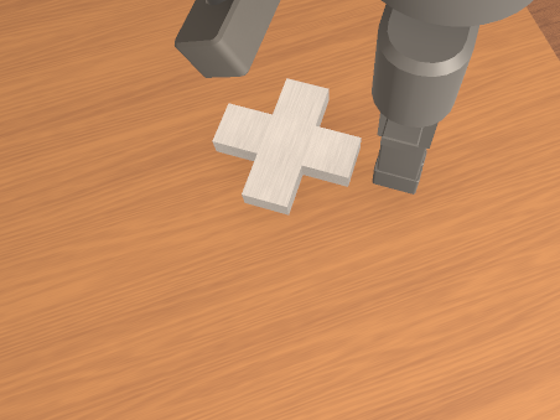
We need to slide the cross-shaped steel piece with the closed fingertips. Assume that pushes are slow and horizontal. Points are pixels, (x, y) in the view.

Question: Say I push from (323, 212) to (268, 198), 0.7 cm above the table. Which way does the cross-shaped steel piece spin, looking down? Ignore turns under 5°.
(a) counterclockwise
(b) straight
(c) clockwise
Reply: c
